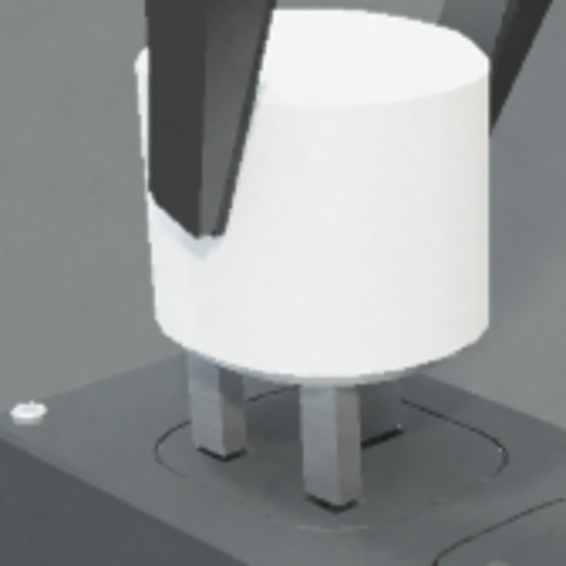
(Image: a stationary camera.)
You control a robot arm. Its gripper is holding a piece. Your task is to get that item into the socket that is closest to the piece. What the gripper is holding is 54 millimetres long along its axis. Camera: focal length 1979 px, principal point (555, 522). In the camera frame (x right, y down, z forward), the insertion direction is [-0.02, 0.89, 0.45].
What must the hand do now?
It's lined up and straight, so guide it straight in.

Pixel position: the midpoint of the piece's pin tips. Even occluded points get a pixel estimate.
(329, 450)

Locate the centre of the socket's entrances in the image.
(330, 451)

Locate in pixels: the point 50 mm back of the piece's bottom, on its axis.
(314, 77)

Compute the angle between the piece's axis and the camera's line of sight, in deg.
66 degrees

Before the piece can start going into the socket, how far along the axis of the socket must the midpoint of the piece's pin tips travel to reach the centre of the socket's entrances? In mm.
0 mm

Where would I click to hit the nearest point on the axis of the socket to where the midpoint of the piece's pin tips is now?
(330, 450)

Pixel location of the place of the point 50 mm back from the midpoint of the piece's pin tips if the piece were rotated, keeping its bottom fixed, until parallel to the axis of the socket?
(314, 77)
